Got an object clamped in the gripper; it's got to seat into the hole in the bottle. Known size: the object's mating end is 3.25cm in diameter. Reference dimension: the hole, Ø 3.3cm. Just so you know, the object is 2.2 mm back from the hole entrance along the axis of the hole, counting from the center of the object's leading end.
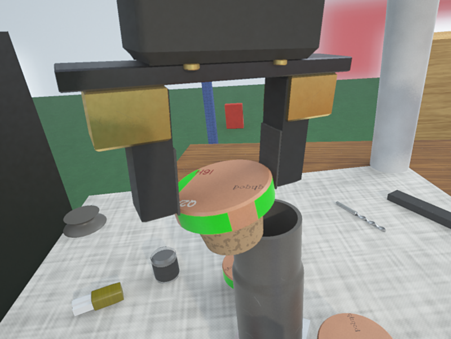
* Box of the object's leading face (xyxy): [205, 216, 262, 255]
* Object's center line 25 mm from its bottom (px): (221, 189)

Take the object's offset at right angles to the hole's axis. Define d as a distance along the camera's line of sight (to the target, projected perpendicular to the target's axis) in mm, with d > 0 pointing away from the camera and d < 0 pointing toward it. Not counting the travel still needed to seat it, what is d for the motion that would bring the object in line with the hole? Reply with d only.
16

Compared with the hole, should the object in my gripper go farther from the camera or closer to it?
It should go farther from the camera.
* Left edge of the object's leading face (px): (205, 239)

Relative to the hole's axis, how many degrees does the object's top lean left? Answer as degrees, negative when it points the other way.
+8.2

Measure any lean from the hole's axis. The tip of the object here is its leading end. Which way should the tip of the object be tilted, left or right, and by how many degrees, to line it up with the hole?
Left, 8.2 degrees
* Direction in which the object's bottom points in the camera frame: [0.23, 0.88, 0.43]
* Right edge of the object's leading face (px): (263, 229)
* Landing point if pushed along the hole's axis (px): (234, 238)
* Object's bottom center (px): (233, 234)
